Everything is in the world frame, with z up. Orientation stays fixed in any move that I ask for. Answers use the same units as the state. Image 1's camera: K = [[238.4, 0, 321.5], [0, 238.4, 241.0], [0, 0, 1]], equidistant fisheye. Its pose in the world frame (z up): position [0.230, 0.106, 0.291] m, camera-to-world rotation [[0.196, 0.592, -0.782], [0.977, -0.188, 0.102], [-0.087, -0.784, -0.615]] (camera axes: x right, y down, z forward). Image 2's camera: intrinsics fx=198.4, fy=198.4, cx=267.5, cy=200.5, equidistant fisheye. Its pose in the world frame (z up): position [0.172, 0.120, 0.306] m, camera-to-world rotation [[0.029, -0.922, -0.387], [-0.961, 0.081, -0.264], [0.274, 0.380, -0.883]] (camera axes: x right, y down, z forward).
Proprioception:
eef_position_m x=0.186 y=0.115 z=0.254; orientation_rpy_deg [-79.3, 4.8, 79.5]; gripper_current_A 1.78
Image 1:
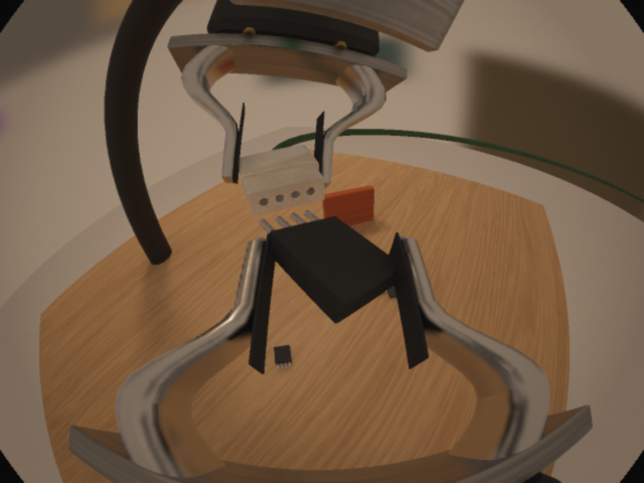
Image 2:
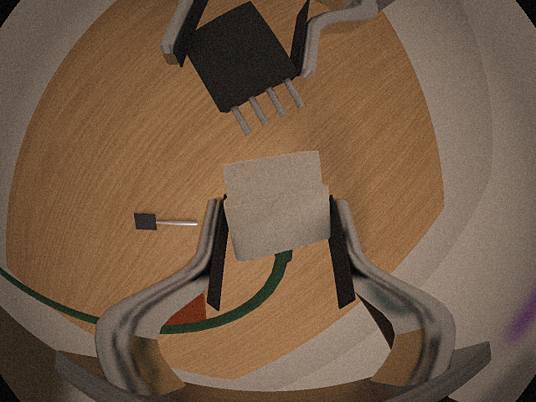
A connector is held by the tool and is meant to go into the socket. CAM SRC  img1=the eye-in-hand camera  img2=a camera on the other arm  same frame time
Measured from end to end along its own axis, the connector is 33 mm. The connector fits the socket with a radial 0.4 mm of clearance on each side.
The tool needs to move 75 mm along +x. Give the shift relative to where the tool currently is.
x=0.075 y=0.000 z=0.000

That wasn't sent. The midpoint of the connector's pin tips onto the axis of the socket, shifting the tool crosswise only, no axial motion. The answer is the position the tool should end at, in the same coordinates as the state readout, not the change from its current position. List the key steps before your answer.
Now at x=0.186 y=0.115 z=0.254
Move by x=0.000 y=0.003 z=0.000
x: 0.186 + 0.000 = 0.186
y: 0.115 + 0.003 = 0.118
z: 0.254 + 0.000 = 0.254
Final answer: x=0.186 y=0.118 z=0.254
